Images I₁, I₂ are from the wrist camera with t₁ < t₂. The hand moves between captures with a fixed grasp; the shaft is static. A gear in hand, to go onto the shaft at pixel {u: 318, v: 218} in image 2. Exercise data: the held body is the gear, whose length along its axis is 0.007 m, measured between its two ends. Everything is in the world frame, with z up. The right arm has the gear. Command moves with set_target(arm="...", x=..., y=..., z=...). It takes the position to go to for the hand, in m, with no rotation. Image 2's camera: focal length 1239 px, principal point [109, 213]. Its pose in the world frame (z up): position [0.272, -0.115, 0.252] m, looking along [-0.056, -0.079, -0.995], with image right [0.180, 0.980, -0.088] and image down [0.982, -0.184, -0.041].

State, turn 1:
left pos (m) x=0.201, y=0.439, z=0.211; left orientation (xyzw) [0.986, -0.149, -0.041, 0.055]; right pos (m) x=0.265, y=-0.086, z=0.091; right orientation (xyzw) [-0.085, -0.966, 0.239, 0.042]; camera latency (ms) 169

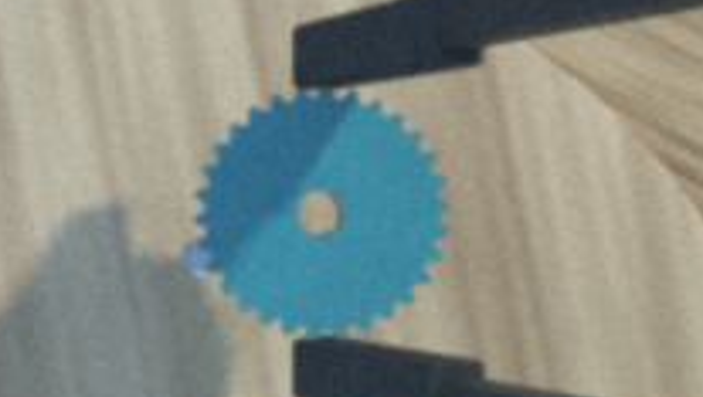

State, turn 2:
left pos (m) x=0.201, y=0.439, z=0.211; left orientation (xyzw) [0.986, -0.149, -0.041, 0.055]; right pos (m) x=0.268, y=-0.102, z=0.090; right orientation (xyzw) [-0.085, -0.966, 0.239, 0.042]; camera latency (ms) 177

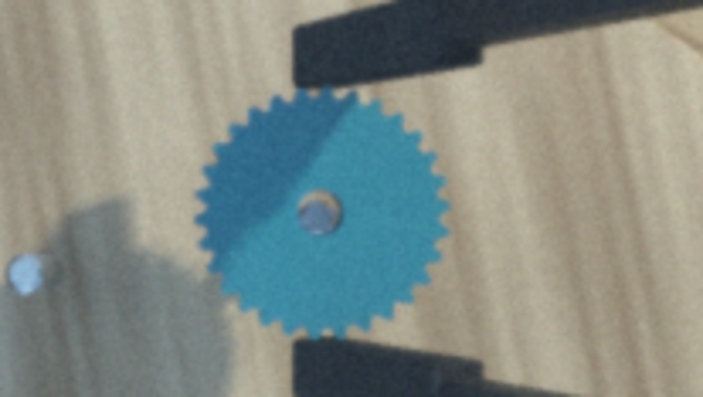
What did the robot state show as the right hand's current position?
x=0.268, y=-0.102, z=0.090

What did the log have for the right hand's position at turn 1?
x=0.265, y=-0.086, z=0.091

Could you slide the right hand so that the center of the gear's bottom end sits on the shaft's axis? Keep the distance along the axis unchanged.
set_target(arm="right", x=0.269, y=-0.102, z=0.090)
